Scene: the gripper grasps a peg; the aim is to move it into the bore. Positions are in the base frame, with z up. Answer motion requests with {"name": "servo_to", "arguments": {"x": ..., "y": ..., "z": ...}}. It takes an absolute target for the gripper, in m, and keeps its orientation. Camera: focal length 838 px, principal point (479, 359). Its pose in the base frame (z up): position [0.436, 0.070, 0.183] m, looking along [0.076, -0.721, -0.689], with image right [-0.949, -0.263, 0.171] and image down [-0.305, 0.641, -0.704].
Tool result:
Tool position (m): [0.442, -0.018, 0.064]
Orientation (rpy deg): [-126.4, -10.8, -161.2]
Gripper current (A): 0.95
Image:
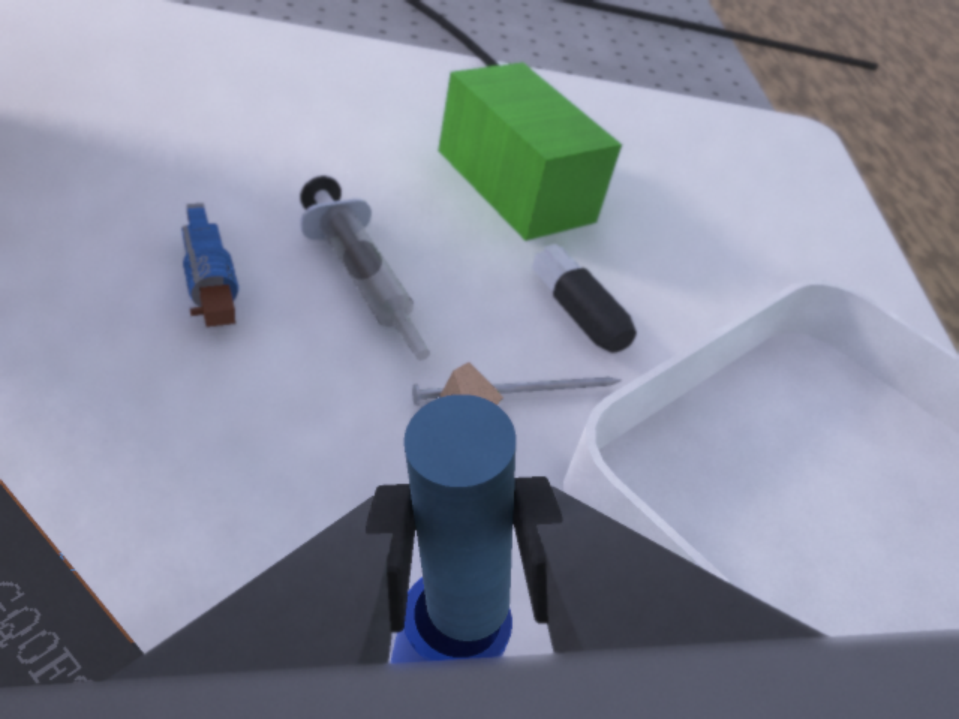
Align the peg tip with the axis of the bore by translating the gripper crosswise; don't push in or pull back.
{"name": "servo_to", "arguments": {"x": 0.443, "y": -0.015, "z": 0.064}}
